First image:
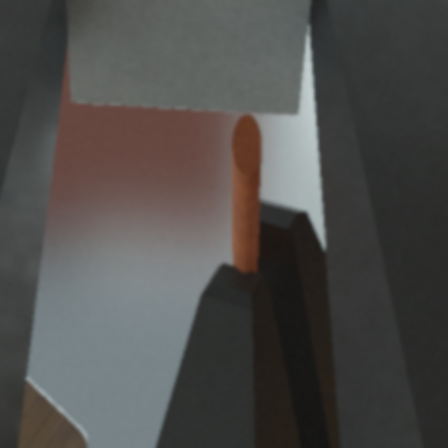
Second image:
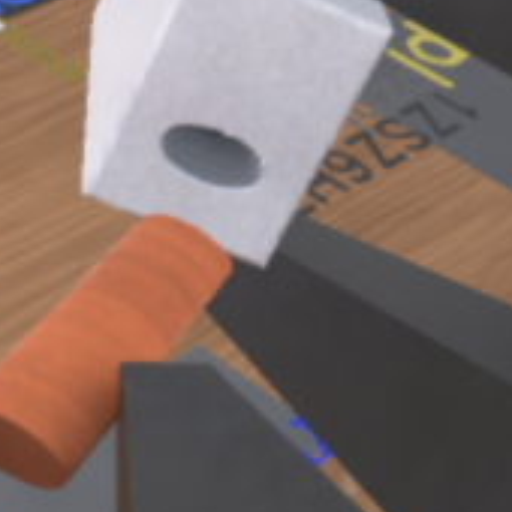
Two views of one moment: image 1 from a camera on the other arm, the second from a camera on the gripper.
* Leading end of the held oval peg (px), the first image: (247, 144)
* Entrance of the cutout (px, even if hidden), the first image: (225, 62)
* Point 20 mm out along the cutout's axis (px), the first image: (218, 201)
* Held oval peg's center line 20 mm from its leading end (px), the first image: (245, 223)
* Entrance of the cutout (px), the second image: (212, 158)
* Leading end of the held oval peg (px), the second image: (186, 245)
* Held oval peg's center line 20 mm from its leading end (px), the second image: (103, 340)
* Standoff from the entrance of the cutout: 0.012 m
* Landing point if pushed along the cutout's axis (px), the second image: (182, 182)
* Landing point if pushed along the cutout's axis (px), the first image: (253, 56)

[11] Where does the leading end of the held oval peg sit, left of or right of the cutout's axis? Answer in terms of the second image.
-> Left

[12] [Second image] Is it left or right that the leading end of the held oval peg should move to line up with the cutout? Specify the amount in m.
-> Right, 0.003 m

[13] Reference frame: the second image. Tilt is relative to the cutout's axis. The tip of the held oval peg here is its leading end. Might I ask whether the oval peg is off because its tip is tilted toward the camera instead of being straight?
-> No

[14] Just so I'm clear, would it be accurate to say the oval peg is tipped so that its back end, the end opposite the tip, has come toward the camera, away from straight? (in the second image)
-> Yes

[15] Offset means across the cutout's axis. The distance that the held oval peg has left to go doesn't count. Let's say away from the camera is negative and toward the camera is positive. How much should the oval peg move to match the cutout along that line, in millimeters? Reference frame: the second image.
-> +2 mm

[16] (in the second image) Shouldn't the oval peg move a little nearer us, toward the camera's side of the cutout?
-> Yes

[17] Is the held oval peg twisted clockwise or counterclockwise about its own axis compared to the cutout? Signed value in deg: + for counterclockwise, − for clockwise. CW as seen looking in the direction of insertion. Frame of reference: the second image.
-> -2

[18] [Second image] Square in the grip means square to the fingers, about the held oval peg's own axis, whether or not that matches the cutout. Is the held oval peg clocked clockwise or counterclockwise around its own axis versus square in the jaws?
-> Clockwise

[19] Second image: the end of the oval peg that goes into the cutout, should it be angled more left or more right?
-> left

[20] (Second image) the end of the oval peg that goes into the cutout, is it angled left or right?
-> right
